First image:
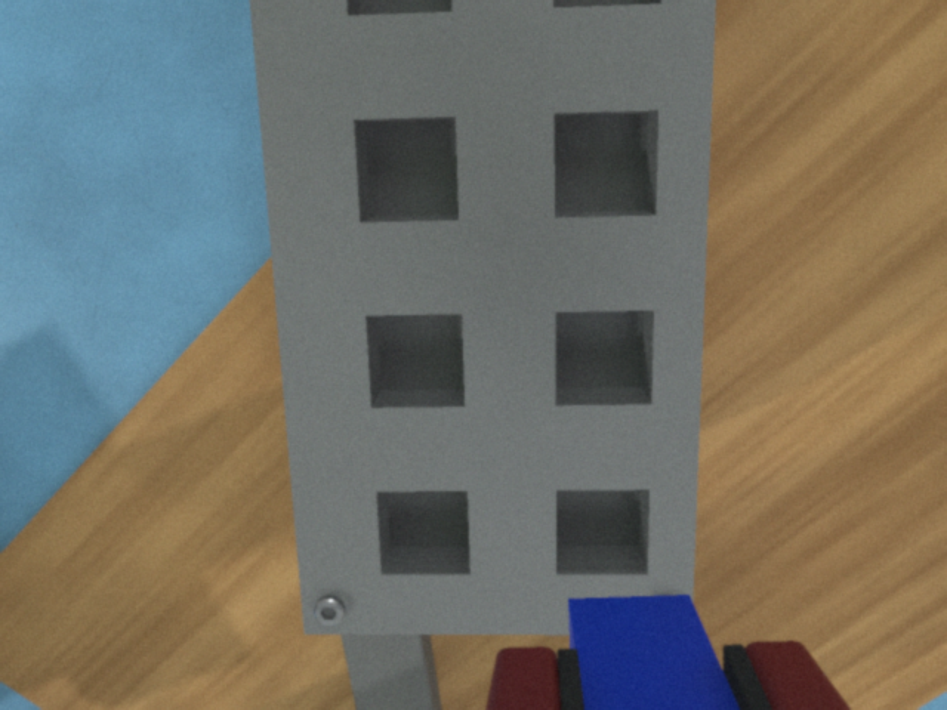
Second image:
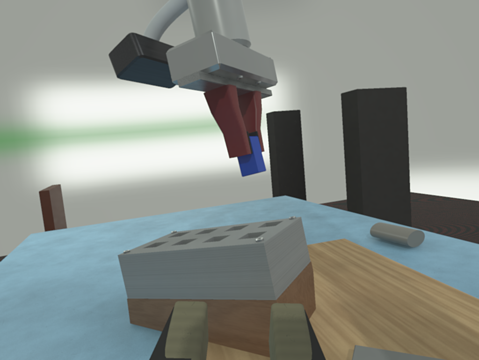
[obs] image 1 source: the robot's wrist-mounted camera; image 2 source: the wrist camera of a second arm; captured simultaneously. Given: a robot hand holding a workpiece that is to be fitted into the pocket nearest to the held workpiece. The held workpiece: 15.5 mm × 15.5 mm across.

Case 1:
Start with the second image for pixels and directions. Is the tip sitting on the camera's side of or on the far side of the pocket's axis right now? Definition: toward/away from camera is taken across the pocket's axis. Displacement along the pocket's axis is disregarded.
far side
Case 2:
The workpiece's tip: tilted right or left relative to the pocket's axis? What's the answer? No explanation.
right
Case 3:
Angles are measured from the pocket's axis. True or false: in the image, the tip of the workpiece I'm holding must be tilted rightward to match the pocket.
False
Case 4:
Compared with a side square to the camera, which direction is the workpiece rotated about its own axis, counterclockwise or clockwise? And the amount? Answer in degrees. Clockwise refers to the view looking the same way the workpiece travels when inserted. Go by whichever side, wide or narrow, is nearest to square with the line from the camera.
clockwise, 26 degrees
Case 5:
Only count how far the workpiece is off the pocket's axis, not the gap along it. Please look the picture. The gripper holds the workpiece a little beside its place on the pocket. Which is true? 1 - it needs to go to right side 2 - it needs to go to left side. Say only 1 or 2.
1
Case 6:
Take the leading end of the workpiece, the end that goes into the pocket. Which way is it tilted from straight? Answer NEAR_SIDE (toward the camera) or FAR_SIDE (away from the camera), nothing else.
NEAR_SIDE
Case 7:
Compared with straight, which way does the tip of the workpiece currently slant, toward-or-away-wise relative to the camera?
Toward the camera
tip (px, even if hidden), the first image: (629, 648)
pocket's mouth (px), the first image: (602, 532)
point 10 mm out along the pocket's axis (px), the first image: (608, 559)
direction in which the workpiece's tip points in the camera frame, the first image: [0.04, -0.20, 0.98]
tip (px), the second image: (254, 174)
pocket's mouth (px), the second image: (270, 224)
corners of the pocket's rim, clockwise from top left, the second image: (257, 227), (265, 222), (283, 220), (275, 225)
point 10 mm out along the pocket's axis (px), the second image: (267, 212)
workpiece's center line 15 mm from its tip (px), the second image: (249, 156)
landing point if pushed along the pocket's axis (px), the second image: (265, 225)
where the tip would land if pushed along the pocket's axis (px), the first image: (598, 511)
